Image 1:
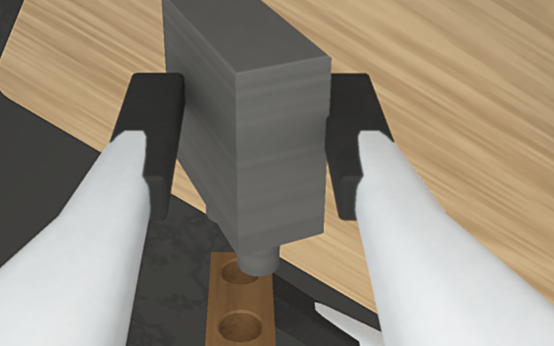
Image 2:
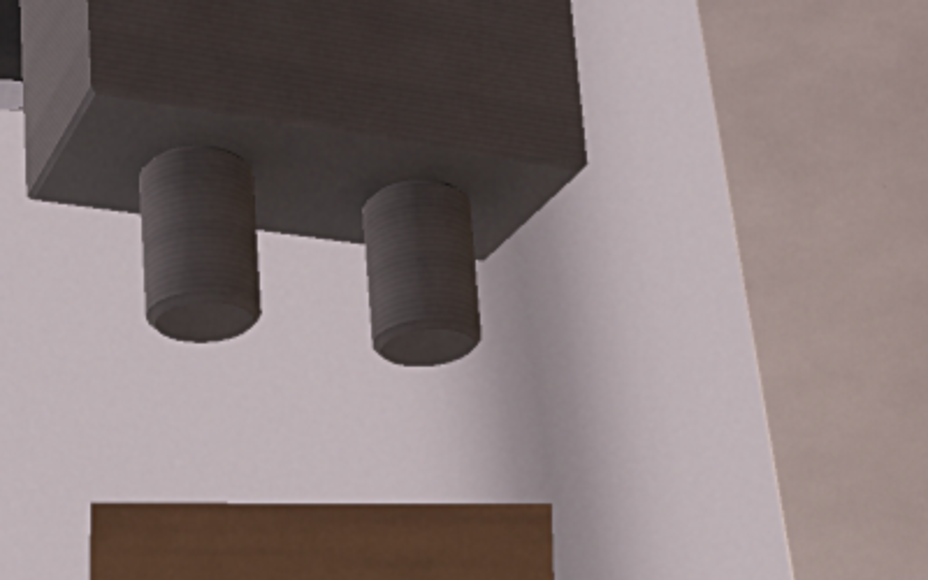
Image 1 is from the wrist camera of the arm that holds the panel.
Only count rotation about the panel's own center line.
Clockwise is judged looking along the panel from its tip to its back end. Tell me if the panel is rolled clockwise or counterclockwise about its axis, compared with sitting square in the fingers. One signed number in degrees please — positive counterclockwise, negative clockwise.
-22
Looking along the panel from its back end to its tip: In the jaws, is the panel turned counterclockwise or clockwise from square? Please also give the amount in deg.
Counterclockwise, 22°
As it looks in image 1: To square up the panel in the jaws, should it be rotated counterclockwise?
No
